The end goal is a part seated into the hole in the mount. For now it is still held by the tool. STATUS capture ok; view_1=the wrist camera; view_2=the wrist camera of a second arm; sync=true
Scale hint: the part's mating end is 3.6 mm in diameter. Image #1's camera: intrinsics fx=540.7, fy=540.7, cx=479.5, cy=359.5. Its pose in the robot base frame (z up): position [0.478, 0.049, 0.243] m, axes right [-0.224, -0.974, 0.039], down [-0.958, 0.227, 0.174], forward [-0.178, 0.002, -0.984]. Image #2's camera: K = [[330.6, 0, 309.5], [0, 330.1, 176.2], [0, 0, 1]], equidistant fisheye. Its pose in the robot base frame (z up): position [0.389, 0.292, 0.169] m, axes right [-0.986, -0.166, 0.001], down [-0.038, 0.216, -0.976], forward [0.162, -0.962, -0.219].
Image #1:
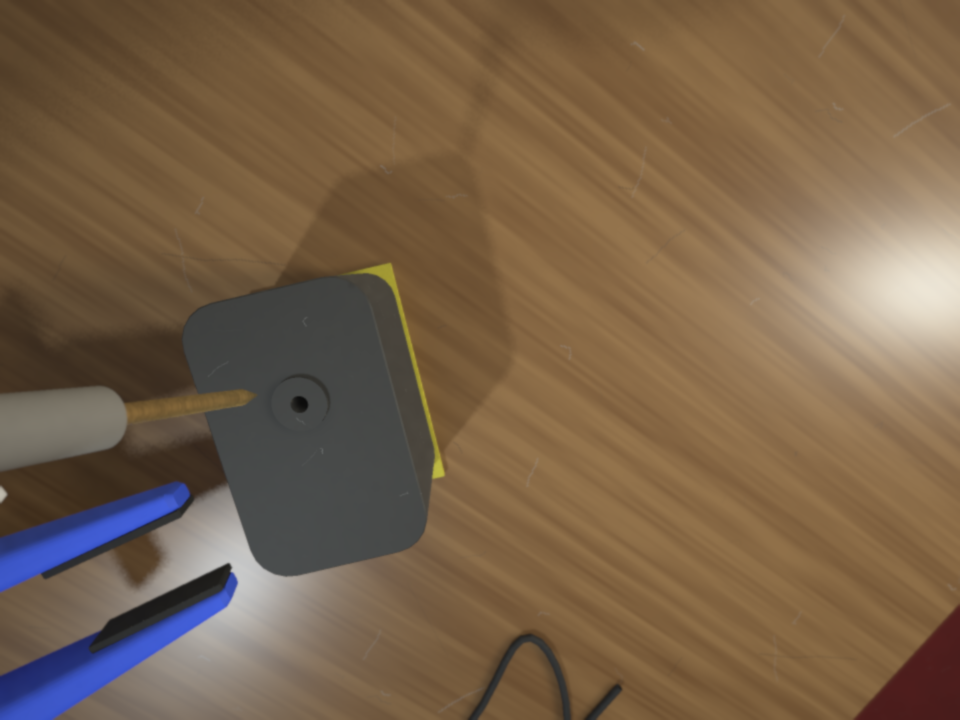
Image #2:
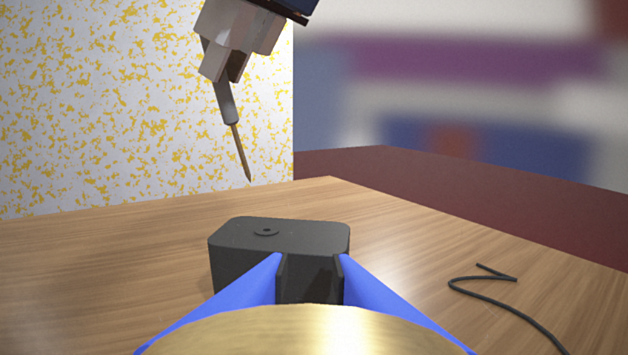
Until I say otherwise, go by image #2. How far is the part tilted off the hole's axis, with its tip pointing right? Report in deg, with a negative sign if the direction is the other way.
+14

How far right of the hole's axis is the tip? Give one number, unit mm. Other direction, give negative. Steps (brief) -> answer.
Tip at [250, 182], hole at [266, 229]
Gap along the axis ≈ 30.3 mm
Pushed straight in, it lands at [252, 227]
Its miss has a component of 13.8 px left
Scale that way ≈ 1.54 px/mm
Offset = 13.8 / 1.54 = 9.0 mm
Answer: -9.0

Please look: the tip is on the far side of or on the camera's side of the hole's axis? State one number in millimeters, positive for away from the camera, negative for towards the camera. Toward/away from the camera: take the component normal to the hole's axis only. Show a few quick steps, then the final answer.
Image #2: tip at [250, 182], hole at [266, 229]
Image #1: tip at [256, 395], hole at [299, 404]
Let g be the gap along the axis, d the offset away from image #2's camera, and s the offset to the right in image #2
s ≈ -9.0 mm
In image #2 it looks 30.0 mm out along the axis: 0.93 g + 0.37 d + 0.01 s = 30.0
In image #1 it looks 5.4 mm out along the axis: 0.37 g - 0.92 d + 0.14 s = 5.4
Solving: g = 30.4 mm, d = 5.0 mm
Answer: +5.0

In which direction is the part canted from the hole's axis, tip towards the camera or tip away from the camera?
away

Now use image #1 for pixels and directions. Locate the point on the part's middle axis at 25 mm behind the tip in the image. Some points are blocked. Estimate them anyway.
[174, 406]

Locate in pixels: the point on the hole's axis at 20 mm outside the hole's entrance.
[276, 424]

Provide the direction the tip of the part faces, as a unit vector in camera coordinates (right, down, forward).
[0.20, -0.02, 0.98]

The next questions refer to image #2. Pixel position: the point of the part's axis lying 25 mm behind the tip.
[239, 145]

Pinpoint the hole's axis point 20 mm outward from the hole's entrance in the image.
[265, 200]

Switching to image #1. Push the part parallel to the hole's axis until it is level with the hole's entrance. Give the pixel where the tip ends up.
[295, 369]

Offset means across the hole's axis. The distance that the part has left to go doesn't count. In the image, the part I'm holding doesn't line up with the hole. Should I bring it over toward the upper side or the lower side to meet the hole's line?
lower

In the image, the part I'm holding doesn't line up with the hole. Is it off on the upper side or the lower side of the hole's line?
upper

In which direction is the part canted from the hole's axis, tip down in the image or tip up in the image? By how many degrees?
8° down
